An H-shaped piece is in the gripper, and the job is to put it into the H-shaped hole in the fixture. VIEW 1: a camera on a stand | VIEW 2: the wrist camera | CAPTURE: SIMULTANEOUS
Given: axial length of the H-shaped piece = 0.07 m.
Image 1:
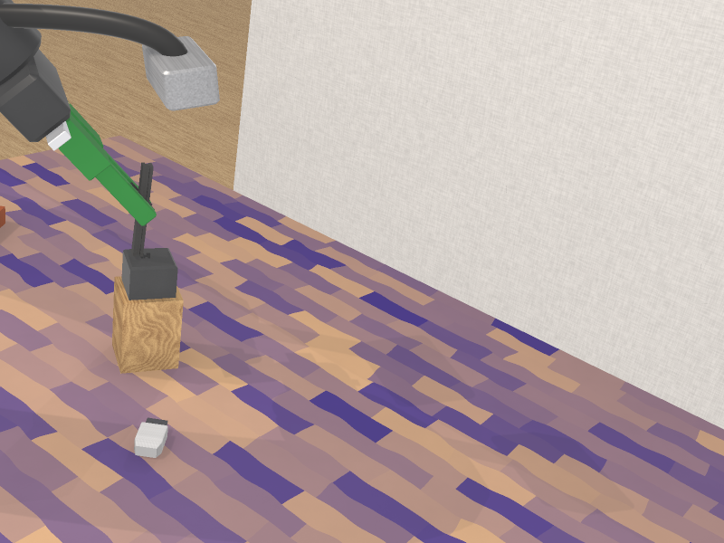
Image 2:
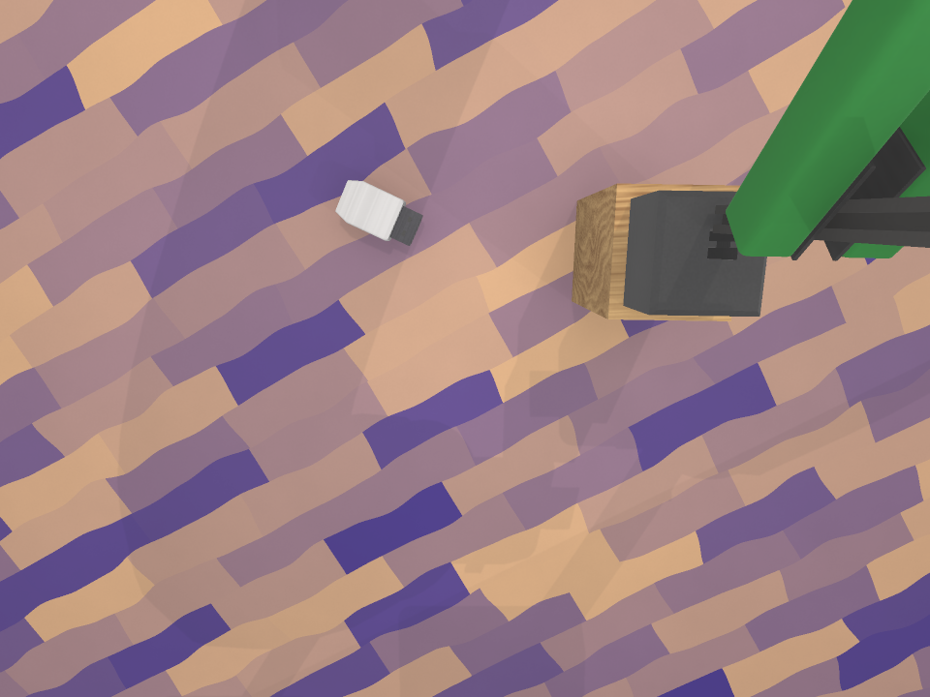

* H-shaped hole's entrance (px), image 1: (145, 255)
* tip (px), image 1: (137, 254)
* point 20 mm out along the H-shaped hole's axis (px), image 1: (147, 231)
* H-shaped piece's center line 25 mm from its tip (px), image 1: (140, 222)
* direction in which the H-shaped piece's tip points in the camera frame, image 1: [-0.21, 0.88, 0.43]
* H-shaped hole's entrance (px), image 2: (723, 244)
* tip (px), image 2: (727, 219)
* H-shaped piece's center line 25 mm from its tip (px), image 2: (782, 220)
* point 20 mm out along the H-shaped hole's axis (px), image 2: (765, 243)
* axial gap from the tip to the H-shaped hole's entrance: 2.0 mm
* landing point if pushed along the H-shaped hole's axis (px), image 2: (723, 219)
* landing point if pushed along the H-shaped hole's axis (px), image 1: (136, 256)
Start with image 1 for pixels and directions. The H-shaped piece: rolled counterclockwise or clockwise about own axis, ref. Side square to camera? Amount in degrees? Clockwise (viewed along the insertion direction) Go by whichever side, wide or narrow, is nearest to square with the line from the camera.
Unclear from this view: somewhere between 15° clockwise and 31° counterclockwise. A closer look or another angle would help.
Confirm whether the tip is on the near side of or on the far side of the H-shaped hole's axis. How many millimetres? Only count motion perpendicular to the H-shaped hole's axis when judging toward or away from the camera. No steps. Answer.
1.9 mm to the near side
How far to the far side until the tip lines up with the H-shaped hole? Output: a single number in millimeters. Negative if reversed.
1.9
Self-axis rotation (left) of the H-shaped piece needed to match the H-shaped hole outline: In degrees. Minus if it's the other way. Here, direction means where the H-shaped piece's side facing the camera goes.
0
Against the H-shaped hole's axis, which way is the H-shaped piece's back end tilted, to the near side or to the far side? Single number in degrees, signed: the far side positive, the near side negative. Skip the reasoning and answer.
1
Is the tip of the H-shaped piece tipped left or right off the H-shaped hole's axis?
left
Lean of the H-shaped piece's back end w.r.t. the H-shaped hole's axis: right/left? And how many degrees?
3° right
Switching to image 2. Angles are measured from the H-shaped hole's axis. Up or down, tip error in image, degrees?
Up 3°
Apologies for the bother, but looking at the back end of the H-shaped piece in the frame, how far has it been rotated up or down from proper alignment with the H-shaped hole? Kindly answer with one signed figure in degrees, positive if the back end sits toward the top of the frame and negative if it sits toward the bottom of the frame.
-3°
